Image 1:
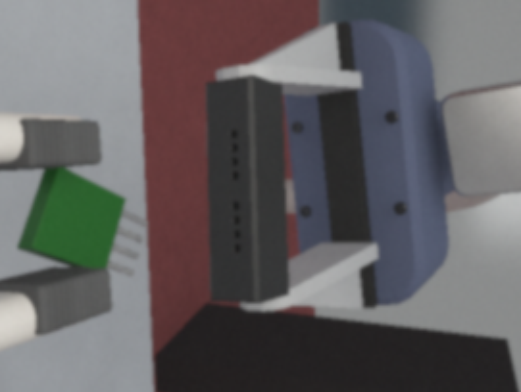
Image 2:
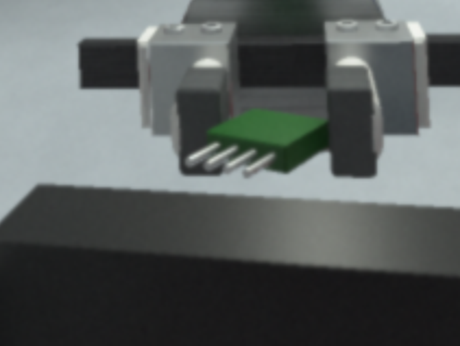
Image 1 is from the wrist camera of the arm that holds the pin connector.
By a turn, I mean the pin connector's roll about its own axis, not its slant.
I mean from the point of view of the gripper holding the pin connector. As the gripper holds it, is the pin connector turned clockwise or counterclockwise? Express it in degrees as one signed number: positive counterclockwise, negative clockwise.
1
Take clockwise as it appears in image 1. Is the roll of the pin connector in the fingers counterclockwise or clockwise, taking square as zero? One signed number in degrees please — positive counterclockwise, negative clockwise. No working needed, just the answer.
1
